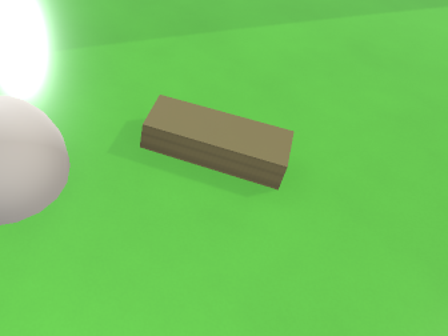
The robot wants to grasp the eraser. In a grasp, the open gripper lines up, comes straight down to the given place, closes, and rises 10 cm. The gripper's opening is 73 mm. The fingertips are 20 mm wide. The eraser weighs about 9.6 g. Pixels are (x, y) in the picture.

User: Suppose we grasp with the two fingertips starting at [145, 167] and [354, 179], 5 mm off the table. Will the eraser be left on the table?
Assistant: Yes.
